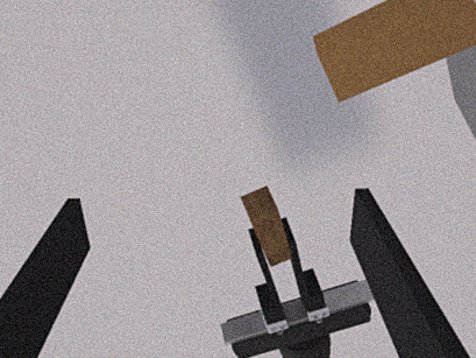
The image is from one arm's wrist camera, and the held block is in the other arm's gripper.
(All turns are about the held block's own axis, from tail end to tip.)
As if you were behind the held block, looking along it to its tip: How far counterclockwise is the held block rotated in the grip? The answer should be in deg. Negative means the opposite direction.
-5
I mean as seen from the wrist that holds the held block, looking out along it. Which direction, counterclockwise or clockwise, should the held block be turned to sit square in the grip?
counterclockwise
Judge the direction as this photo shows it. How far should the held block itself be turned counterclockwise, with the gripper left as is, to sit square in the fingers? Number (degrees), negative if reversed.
-5
